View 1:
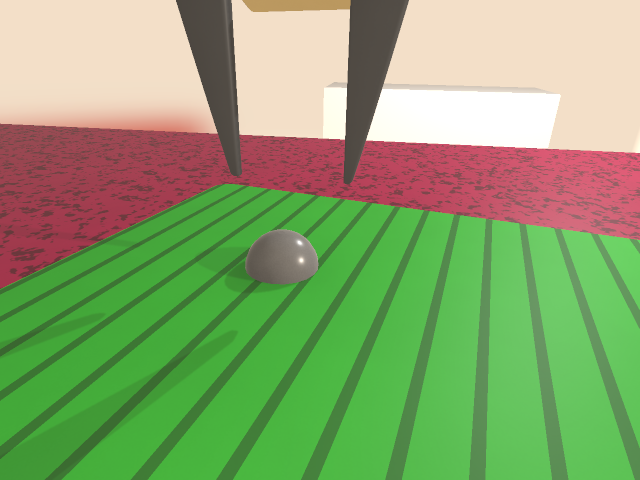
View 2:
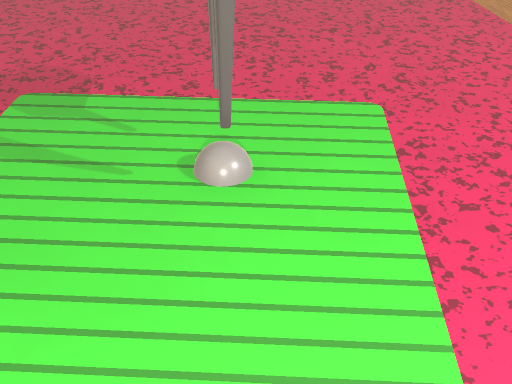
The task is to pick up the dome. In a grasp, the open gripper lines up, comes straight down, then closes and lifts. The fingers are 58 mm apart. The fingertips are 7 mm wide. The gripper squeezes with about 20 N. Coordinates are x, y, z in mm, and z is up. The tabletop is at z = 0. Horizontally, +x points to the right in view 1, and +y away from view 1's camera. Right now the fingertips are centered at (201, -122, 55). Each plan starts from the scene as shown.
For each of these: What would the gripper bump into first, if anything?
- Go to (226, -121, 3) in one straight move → The dome
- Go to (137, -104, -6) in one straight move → The dome
